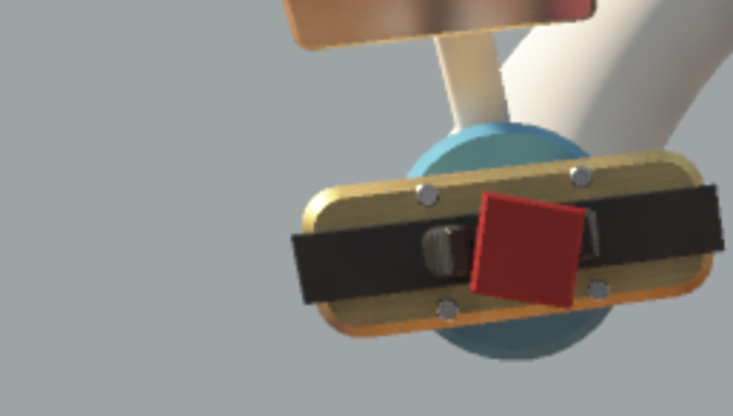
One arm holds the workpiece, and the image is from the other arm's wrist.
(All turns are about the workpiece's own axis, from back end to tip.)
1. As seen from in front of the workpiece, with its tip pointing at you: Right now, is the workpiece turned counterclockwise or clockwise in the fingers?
Clockwise

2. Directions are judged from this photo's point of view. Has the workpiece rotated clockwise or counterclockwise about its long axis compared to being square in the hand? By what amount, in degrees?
Clockwise, 17°

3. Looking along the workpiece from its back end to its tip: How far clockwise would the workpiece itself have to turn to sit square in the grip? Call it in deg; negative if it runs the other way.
17

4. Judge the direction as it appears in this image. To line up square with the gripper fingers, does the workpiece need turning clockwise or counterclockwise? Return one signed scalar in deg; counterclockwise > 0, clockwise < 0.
17
